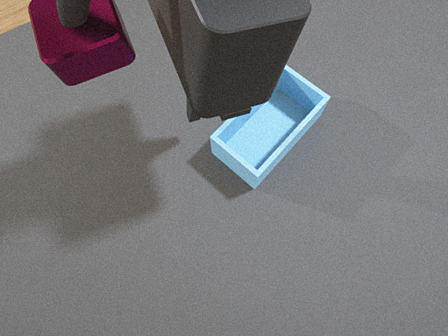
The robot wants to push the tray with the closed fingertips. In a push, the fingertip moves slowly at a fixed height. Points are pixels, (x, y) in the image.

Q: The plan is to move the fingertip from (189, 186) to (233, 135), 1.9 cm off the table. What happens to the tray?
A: It slides, and turns clockwise by about 10° (seen from above).
